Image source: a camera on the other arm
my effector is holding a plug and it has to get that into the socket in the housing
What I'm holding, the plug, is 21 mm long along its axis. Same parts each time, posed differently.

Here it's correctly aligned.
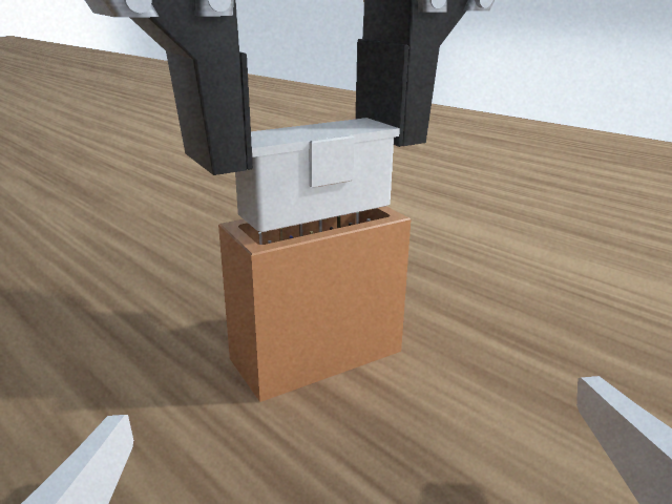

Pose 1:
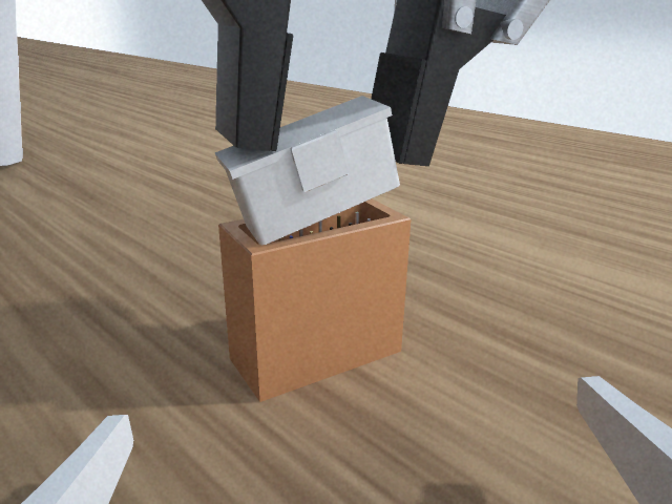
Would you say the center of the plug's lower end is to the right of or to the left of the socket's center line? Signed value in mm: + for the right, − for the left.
1.7

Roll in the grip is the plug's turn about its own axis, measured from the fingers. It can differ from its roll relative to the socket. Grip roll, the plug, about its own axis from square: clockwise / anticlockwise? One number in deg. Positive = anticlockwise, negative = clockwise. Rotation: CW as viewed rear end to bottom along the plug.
1

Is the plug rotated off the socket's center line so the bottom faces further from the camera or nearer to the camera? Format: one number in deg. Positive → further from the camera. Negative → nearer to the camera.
7

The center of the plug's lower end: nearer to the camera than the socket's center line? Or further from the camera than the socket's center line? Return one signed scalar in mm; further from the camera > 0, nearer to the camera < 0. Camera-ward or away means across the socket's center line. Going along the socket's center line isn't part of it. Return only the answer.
-3.5

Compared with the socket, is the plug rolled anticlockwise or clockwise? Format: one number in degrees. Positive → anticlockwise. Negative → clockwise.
-7

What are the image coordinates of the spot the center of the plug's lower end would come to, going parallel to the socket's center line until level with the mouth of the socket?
[322, 225]

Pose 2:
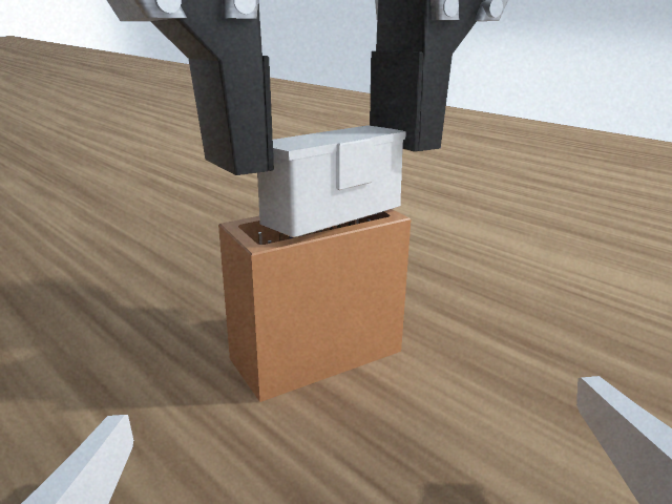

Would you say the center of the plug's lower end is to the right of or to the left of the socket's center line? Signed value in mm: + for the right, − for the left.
4.7

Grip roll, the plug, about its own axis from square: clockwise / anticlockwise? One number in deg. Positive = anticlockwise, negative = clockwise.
11

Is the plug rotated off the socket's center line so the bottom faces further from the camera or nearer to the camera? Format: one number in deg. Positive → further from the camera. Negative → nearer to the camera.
-4

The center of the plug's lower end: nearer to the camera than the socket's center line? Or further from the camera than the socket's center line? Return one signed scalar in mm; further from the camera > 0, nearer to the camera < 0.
0.9

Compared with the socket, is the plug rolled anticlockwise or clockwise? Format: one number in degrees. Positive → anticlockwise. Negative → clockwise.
12

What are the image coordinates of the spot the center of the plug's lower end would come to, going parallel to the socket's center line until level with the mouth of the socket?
[333, 219]

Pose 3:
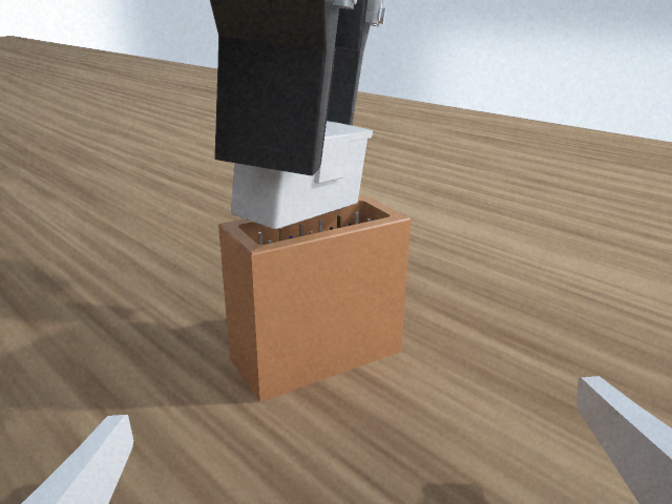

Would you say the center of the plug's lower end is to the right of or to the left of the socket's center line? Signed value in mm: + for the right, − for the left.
-4.4

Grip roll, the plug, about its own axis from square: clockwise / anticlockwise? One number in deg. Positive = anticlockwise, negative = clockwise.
-23

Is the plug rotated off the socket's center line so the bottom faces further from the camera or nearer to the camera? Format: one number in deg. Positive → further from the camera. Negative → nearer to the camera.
-4

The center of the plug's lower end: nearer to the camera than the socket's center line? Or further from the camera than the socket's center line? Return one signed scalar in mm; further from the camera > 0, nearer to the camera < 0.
0.0

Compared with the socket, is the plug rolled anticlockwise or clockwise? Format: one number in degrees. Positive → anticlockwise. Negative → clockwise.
27

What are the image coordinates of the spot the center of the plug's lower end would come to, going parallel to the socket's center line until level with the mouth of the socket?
[299, 220]

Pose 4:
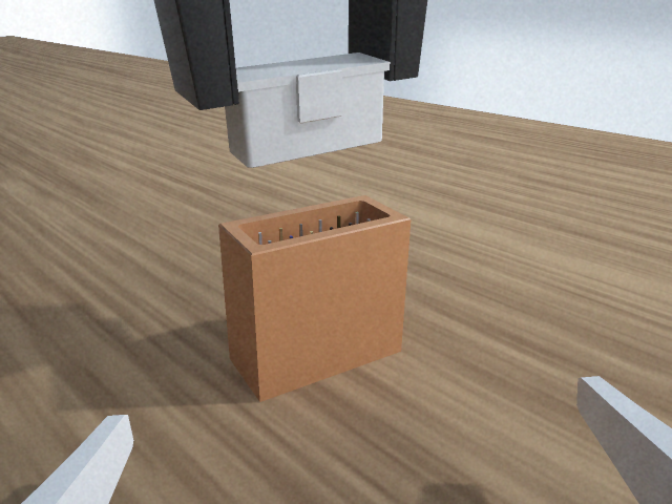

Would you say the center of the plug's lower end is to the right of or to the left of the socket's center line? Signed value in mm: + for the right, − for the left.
-2.2

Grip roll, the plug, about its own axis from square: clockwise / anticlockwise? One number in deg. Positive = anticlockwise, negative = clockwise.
0

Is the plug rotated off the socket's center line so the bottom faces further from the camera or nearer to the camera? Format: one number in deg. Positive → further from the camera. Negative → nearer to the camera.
5

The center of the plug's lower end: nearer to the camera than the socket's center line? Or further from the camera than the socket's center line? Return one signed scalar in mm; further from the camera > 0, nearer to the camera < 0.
7.9

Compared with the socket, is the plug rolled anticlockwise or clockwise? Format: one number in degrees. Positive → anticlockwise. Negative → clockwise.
-2

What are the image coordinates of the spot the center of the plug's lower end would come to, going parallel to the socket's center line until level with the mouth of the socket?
[307, 210]

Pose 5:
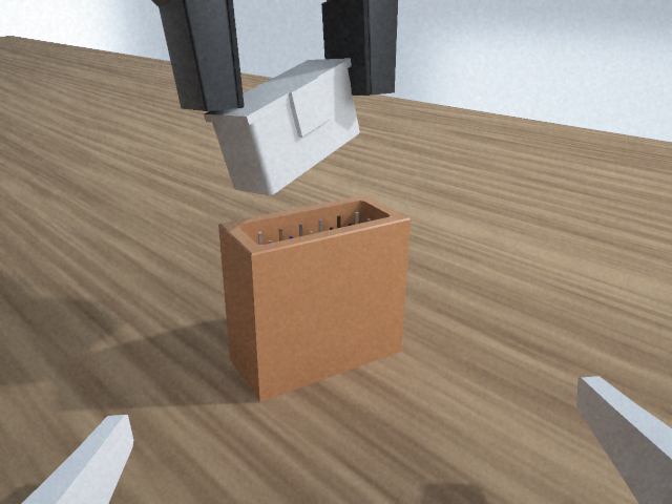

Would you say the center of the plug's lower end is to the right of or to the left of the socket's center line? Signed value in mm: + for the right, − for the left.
-4.1

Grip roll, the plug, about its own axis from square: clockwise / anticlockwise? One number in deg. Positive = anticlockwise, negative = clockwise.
22

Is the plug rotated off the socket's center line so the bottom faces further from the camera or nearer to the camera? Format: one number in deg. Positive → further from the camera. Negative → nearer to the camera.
6

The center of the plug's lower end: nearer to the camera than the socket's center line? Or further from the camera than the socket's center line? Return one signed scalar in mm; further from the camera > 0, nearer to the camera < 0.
9.8

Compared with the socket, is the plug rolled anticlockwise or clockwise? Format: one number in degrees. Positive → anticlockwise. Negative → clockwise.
22

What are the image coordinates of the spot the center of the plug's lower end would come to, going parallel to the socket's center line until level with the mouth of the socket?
[300, 207]

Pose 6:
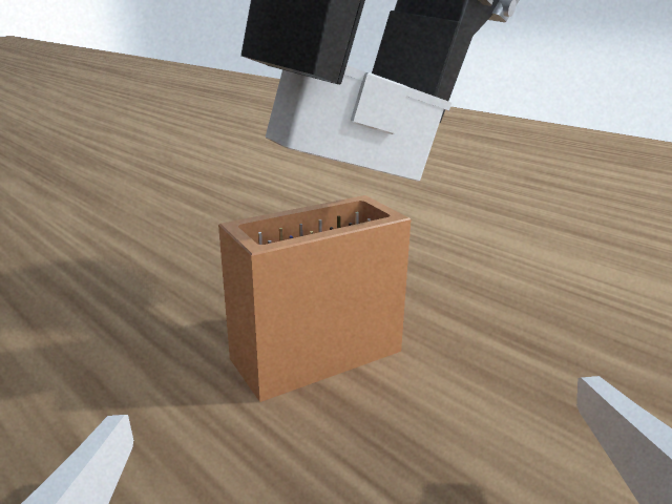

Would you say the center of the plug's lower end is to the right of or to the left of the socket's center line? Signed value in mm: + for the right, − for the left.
7.3

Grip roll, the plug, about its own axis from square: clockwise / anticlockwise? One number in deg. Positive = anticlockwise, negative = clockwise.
-26

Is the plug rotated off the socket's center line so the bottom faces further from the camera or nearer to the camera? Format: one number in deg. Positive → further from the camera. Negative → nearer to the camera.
-11

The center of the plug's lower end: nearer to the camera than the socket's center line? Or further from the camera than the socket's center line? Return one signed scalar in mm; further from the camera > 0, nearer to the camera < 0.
-3.0

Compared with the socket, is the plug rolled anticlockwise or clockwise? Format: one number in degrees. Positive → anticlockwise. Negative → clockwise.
-4

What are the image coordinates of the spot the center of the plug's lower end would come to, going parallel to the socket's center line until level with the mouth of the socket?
[343, 225]

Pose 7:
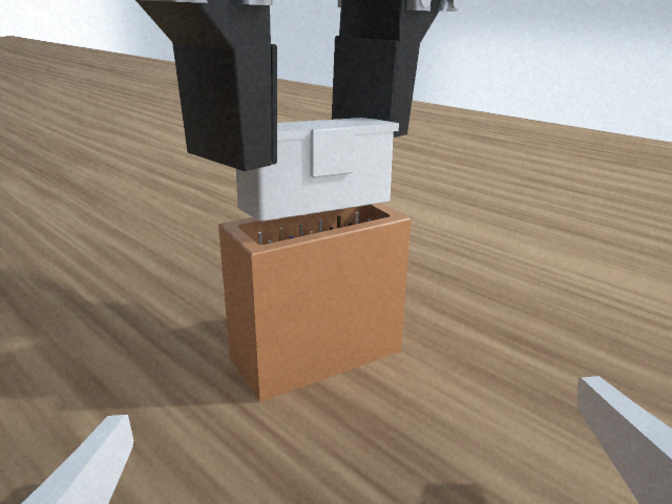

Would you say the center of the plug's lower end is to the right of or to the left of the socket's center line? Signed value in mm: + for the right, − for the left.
0.0

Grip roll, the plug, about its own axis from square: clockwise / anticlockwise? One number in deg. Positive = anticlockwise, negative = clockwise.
-16

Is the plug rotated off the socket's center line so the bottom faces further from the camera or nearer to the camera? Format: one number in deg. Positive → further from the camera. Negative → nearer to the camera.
-5

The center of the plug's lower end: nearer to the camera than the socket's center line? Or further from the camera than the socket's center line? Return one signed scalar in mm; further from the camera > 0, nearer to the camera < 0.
-0.1

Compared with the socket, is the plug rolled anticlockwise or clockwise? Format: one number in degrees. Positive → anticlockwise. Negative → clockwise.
1

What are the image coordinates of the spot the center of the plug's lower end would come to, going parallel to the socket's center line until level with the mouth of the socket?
[316, 220]
